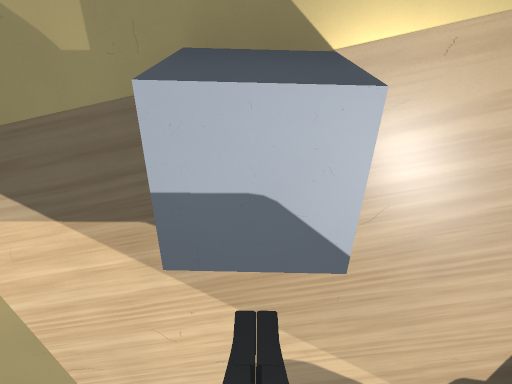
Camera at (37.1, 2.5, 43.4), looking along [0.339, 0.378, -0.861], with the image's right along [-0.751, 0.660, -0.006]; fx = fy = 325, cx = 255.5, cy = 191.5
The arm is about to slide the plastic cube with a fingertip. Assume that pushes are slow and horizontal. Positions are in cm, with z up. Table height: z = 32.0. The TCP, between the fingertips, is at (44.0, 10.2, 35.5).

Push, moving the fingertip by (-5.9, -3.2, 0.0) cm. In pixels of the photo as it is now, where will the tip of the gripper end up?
(340, 172)

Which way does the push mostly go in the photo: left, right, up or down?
up

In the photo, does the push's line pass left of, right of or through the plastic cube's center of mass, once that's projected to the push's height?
Right of it

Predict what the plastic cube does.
It slides, and turns counterclockwise by about 35° (seen from above).
